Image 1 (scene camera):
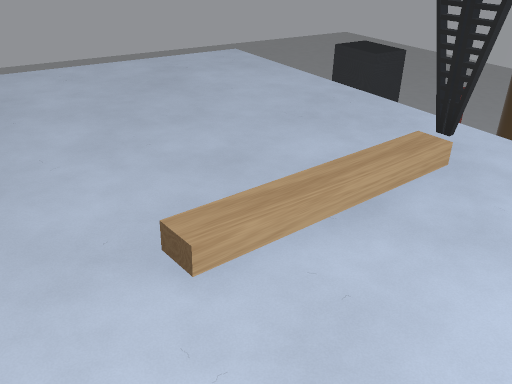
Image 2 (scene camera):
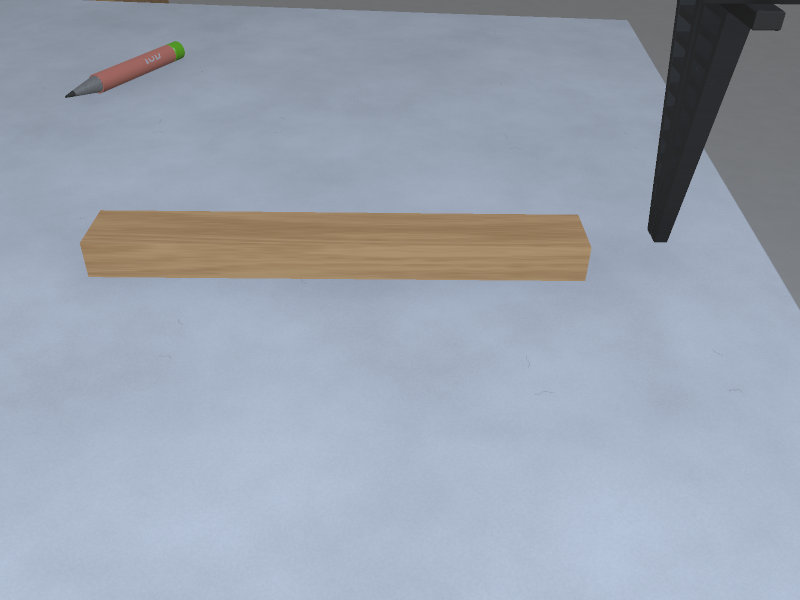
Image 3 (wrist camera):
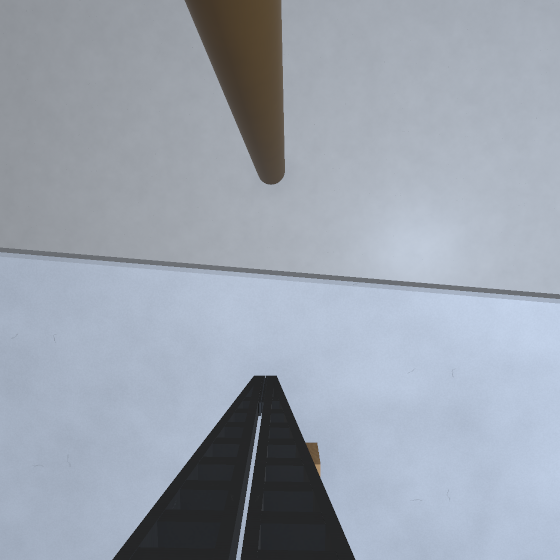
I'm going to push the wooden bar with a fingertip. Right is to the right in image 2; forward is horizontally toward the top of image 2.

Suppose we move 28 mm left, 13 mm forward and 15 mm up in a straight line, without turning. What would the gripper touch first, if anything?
Nothing
